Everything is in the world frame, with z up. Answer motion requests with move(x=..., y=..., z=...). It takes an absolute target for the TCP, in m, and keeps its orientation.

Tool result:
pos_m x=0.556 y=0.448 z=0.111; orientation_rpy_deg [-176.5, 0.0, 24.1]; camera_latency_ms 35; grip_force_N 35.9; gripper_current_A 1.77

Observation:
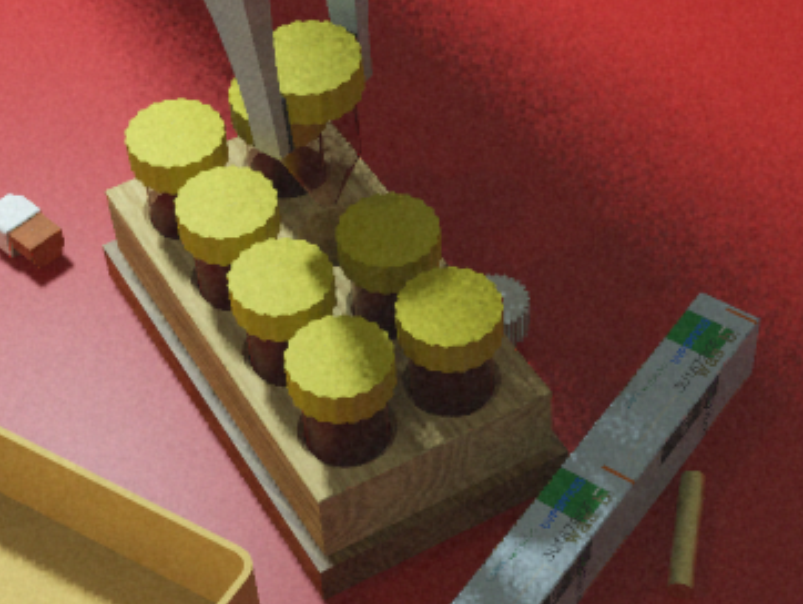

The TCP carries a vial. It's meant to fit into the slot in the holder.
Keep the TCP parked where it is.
move(x=0.556, y=0.448, z=0.111)
